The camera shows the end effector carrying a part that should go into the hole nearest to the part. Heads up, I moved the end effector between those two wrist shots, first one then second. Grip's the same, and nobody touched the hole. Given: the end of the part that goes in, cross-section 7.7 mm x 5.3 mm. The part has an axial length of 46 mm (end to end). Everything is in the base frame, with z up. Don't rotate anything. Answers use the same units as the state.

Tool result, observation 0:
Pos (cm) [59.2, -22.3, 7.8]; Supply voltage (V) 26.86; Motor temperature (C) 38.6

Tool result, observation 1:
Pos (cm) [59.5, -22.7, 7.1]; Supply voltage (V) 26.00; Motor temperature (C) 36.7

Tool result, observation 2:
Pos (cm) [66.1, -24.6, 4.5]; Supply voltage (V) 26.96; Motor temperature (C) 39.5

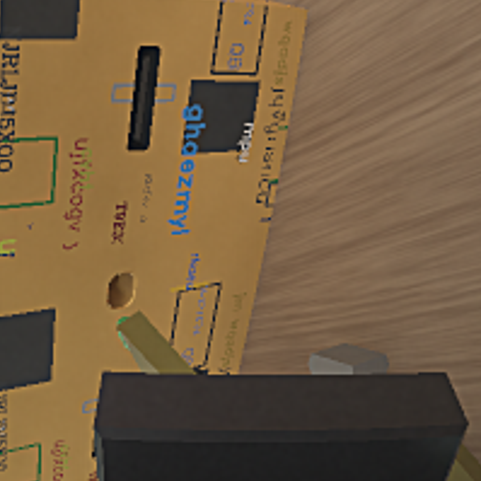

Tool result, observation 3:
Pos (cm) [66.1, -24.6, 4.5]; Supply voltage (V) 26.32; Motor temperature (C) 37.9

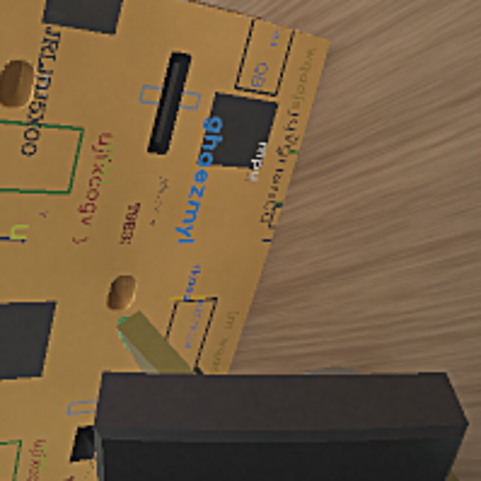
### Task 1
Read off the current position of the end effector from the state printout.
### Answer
[66.1, -24.6, 4.5]
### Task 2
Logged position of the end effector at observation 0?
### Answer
[59.2, -22.3, 7.8]
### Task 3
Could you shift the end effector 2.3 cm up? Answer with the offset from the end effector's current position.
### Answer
[0.0, 0.0, 2.3]
